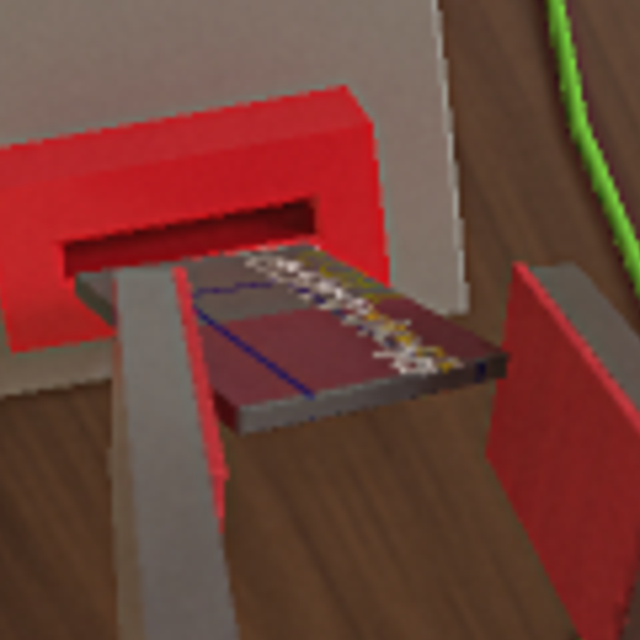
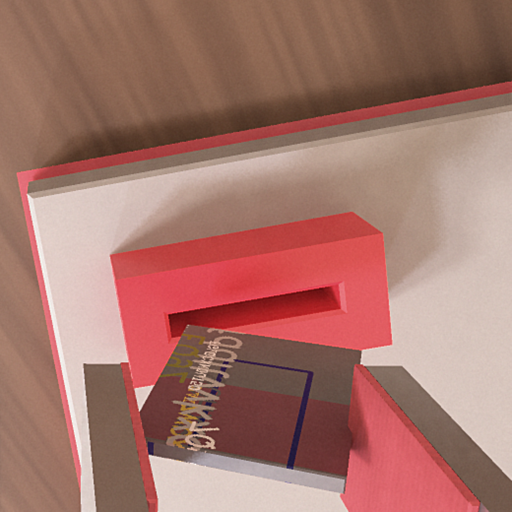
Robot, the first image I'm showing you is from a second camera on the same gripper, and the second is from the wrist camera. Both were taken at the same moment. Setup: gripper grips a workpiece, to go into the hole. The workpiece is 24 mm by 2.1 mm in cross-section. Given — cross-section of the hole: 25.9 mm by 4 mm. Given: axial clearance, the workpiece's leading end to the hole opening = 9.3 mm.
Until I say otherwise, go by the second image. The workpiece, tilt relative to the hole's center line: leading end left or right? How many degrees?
Right, 20.7 degrees
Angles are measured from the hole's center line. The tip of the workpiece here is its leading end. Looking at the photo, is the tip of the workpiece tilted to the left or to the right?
To the right.
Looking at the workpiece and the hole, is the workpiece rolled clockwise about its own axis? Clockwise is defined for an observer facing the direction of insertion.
Yes
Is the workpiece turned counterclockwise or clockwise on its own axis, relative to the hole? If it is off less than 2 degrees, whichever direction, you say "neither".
Clockwise
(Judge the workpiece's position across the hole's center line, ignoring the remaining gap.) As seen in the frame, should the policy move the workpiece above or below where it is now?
Above
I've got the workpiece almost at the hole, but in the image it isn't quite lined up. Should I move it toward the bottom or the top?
top
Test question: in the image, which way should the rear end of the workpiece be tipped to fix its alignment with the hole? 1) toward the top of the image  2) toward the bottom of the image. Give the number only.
1
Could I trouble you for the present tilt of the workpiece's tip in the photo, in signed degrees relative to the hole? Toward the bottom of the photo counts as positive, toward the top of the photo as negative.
-4.3°
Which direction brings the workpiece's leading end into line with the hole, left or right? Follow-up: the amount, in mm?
Left, 0.3 mm
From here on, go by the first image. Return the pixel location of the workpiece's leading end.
[194, 268]
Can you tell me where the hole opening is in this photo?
[188, 242]
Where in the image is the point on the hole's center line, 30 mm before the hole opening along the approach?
[220, 381]
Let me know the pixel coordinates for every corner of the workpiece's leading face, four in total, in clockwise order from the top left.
[74, 273], [305, 241], [304, 262], [74, 295]
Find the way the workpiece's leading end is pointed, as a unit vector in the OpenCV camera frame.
[-0.35, -0.19, 0.92]
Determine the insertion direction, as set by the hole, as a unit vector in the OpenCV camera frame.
[0.01, -0.28, 0.96]
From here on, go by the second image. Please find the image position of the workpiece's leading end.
[271, 343]
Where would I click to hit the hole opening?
[255, 312]
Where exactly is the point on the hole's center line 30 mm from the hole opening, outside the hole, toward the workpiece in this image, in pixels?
[311, 399]
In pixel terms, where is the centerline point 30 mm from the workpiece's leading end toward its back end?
[234, 454]
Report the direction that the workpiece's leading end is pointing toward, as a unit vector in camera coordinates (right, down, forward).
[0.36, -0.33, 0.87]
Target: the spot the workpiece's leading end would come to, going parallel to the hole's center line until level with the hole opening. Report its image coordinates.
[256, 320]
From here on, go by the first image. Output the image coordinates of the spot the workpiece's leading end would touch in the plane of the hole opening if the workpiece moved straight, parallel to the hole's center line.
[186, 231]
